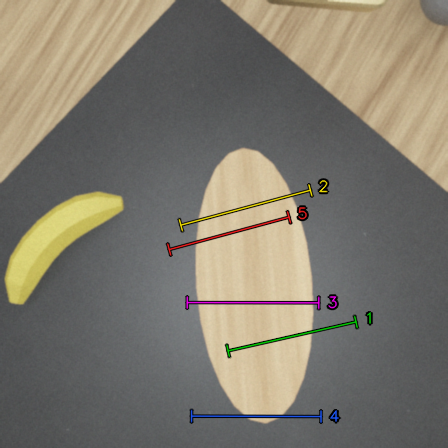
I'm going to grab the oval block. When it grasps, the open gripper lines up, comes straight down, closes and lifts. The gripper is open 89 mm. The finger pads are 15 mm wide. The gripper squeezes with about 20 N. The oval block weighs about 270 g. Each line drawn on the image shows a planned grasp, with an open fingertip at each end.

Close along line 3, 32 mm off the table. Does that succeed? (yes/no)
yes
